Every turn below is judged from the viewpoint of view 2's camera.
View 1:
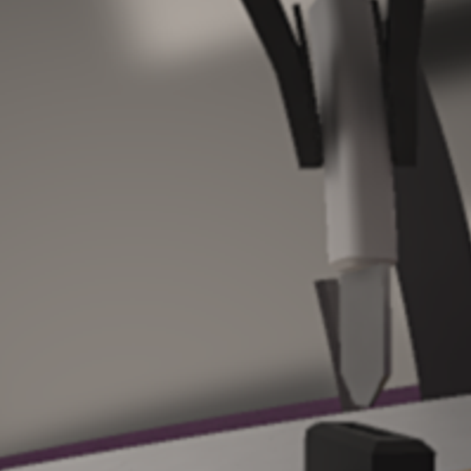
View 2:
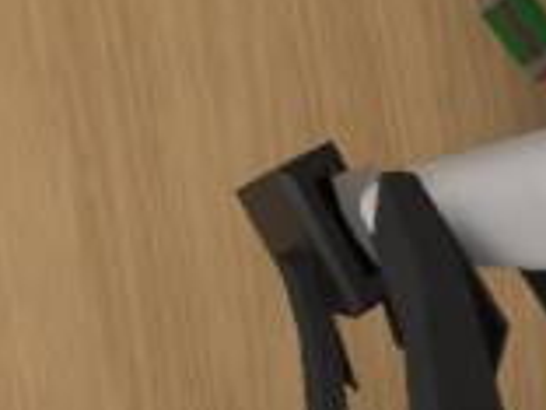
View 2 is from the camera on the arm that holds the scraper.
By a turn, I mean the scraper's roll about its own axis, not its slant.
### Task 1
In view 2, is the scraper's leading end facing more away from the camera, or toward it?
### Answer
Away

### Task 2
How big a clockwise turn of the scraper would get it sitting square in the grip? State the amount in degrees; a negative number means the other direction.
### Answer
27
